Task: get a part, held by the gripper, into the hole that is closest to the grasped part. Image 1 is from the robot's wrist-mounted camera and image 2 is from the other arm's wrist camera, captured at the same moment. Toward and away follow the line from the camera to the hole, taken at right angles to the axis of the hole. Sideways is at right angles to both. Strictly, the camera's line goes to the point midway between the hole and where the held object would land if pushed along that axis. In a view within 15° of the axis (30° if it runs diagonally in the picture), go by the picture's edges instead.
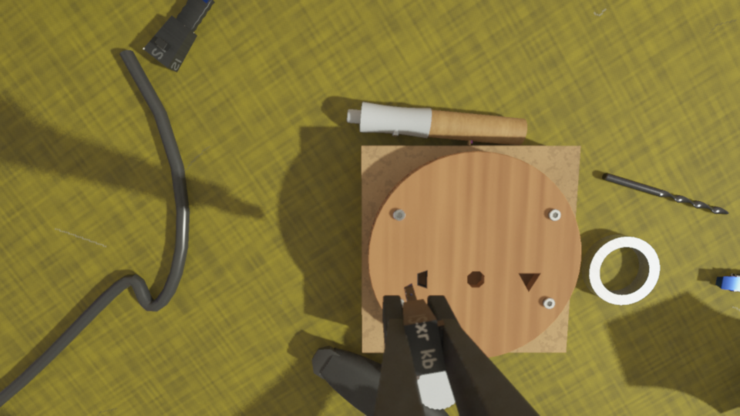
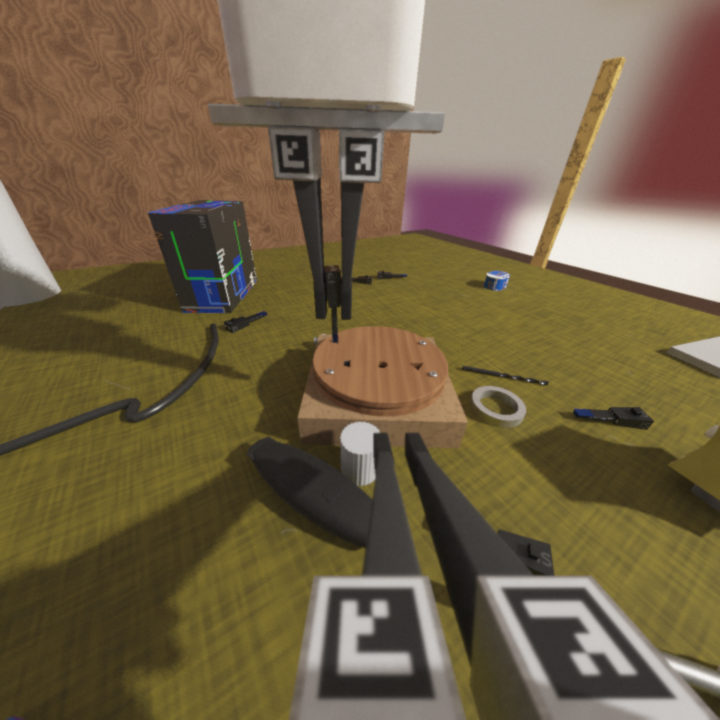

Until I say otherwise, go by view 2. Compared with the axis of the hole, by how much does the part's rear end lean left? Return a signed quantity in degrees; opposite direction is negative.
1

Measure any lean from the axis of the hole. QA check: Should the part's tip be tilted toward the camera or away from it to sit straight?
The tip should be tilted 3° away from the camera.

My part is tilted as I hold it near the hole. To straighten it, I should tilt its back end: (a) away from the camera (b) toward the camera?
b

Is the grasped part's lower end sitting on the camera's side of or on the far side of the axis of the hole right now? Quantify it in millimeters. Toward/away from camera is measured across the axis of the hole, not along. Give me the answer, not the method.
1.0 mm to the far side

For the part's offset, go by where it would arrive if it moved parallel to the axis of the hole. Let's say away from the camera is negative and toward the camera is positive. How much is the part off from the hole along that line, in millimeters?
-1.0 mm

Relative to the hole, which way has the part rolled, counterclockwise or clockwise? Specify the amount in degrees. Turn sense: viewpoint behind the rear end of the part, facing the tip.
11° counterclockwise

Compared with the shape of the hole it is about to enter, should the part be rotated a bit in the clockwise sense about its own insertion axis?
Yes
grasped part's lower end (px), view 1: (409, 292)
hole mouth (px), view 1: (422, 279)
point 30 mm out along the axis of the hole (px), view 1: (436, 309)
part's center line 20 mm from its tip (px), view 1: (414, 312)
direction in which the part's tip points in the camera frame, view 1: [0.02, -0.08, 1.00]
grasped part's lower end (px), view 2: (335, 341)
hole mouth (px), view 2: (347, 363)
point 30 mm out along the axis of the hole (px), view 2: (347, 320)
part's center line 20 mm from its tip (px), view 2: (333, 309)
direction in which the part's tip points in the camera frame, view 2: [-0.01, 0.85, 0.53]
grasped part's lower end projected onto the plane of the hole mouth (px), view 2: (335, 362)
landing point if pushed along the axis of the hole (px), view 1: (404, 278)

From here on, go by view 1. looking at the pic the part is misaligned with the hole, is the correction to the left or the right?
to the right
